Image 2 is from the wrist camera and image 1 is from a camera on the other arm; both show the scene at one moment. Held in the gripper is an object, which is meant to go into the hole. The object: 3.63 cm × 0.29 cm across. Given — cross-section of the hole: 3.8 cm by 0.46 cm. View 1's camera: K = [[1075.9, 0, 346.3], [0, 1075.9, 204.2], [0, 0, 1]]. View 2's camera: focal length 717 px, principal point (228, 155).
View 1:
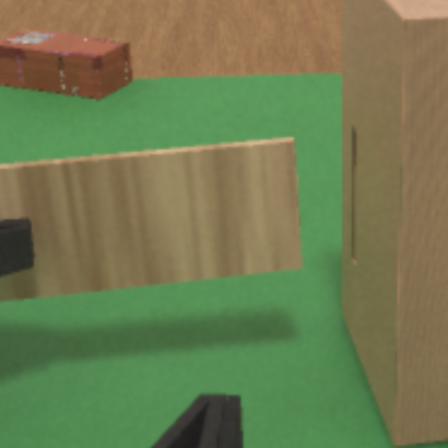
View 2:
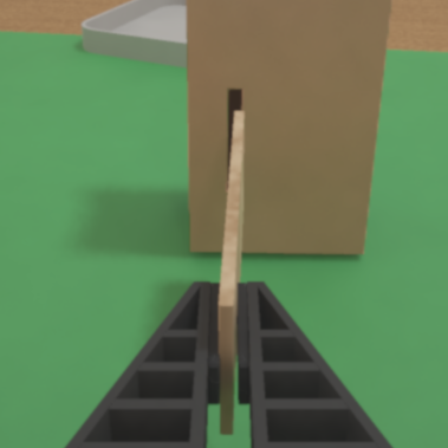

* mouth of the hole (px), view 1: (353, 196)
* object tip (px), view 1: (298, 204)
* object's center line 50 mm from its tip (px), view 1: (102, 224)
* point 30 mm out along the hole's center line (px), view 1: (240, 205)
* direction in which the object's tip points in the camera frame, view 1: [0.99, -0.10, 0.14]
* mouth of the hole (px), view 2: (234, 142)
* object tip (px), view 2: (239, 162)
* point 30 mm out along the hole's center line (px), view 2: (234, 183)
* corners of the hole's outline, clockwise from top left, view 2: (228, 89), (242, 89), (240, 191), (227, 191)
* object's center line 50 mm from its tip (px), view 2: (233, 254)
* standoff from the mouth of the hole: 15 mm
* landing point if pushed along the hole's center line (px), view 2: (239, 142)
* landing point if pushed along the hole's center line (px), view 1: (354, 199)
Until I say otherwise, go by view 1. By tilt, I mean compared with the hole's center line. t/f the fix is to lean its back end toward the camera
true
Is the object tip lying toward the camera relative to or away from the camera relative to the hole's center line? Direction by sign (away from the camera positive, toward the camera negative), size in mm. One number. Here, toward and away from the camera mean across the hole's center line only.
-1
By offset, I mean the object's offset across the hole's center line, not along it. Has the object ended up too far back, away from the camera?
No
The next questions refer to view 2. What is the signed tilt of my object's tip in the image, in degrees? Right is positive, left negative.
1.9°
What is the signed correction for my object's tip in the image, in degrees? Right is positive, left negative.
-1.9°
